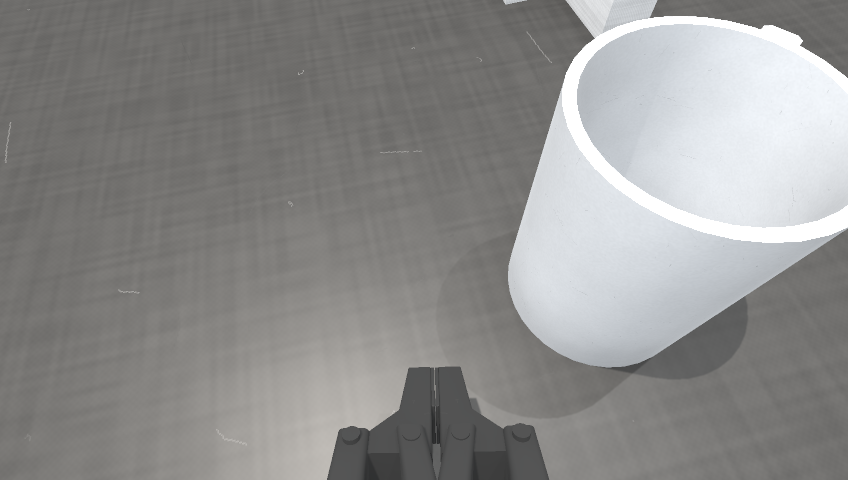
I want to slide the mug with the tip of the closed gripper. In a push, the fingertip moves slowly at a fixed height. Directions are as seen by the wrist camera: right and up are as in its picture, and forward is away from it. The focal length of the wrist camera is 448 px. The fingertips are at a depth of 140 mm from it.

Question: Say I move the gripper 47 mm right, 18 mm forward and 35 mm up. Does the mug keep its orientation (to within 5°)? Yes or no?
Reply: Yes

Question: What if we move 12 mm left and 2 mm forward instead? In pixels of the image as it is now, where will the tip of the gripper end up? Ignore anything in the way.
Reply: (397, 383)
